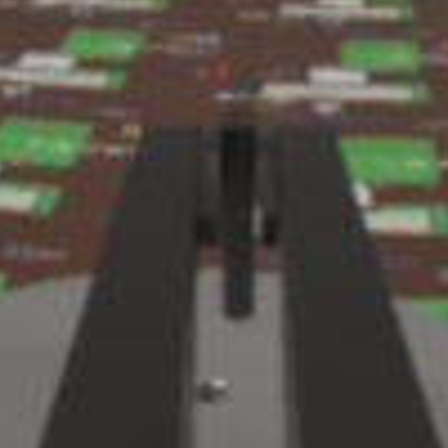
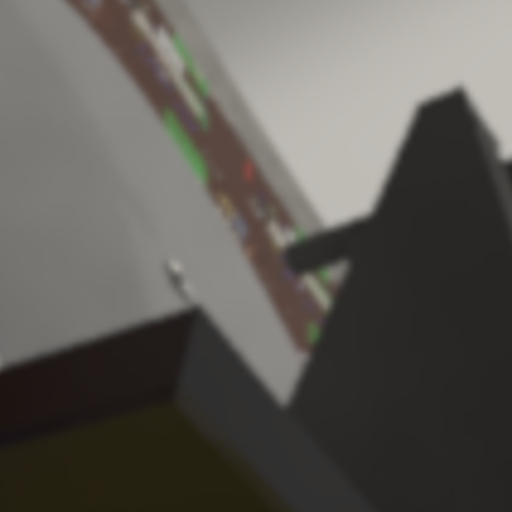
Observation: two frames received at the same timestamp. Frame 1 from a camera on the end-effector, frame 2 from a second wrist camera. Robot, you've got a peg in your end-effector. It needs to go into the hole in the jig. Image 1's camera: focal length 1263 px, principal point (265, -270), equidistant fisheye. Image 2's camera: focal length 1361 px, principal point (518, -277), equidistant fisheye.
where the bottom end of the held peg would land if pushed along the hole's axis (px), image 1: (237, 392)
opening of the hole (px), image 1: (205, 391)
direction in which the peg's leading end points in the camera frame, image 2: [-0.90, 0.42, 0.11]
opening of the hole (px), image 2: (178, 282)
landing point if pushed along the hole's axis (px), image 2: (197, 307)
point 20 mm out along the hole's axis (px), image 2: (341, 199)
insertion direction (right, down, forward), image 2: [-0.87, 0.47, -0.14]

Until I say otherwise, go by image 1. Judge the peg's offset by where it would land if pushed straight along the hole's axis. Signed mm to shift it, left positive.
3.9 mm

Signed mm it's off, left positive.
-3.9 mm
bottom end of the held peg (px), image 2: (289, 261)

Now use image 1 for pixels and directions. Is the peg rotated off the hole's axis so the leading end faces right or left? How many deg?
1° right

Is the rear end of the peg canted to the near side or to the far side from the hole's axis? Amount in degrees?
15° to the near side

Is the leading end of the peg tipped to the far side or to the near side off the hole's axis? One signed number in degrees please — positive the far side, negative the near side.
15
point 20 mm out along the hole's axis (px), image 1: (206, 250)
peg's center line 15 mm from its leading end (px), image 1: (238, 219)
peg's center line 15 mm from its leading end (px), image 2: (414, 216)
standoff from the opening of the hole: 11.5 mm
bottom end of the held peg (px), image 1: (238, 313)
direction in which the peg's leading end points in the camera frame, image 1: [-0.01, 0.96, 0.30]

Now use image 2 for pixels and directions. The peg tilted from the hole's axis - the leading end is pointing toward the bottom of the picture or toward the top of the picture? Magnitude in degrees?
6° up

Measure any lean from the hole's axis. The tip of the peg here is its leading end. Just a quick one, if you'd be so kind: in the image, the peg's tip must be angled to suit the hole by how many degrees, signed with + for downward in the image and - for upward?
+6°
